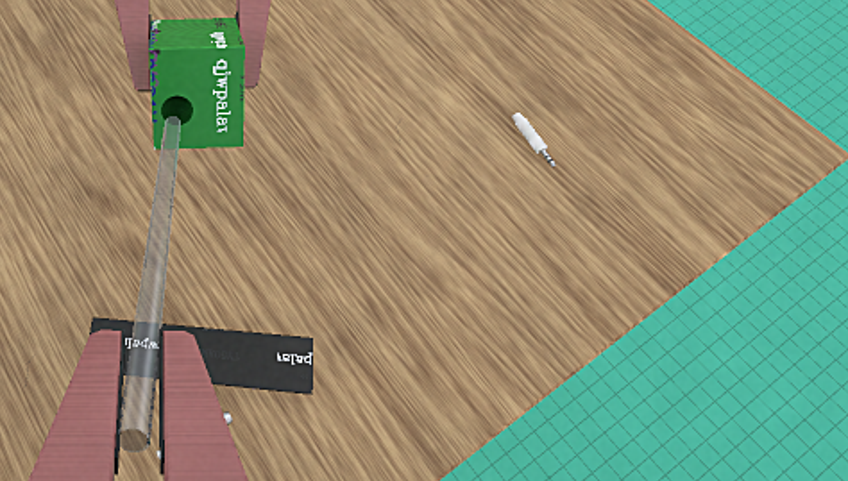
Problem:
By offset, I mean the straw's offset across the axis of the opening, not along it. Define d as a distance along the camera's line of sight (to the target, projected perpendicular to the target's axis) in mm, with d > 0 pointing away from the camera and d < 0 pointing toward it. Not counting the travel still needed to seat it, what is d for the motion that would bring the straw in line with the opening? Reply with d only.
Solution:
-3

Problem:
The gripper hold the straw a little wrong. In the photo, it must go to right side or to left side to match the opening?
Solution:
Right side

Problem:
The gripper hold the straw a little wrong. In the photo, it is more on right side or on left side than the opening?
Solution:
Left side

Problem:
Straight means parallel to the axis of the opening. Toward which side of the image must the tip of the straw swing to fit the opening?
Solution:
Left

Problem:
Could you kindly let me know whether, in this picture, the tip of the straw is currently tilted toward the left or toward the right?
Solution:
The tip is tilted toward the right.

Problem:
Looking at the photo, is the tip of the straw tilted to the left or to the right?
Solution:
To the right.
